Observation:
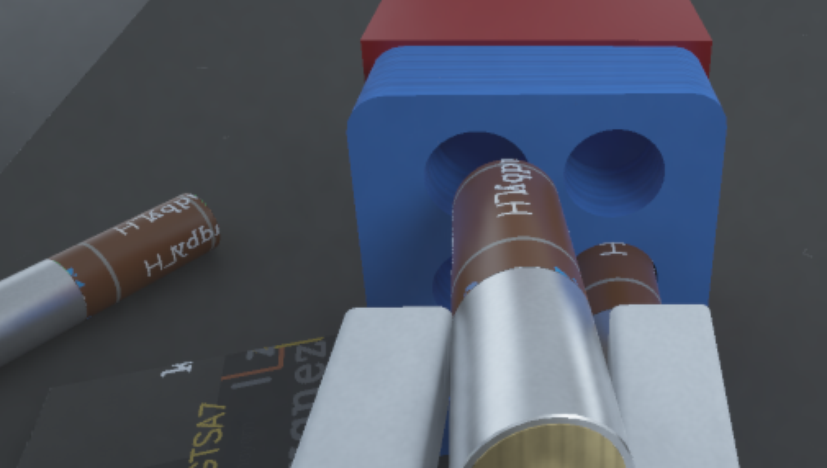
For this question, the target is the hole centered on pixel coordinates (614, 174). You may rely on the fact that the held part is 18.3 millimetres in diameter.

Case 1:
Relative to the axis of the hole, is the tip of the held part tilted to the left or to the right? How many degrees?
Left, 6°
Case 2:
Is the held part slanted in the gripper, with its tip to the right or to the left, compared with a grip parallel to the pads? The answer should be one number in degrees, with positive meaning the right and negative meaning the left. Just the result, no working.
-8
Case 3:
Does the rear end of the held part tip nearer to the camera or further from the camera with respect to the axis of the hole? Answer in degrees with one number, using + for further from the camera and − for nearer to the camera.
-7
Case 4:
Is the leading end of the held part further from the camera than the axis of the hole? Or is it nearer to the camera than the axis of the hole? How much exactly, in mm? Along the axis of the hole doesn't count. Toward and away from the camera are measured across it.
Nearer, 1 mm
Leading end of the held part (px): (506, 207)
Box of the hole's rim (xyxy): [563, 129, 664, 217]
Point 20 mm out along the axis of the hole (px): (625, 237)
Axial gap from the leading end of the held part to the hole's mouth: 9 mm
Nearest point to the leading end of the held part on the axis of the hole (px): (619, 200)
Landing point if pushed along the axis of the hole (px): (508, 179)
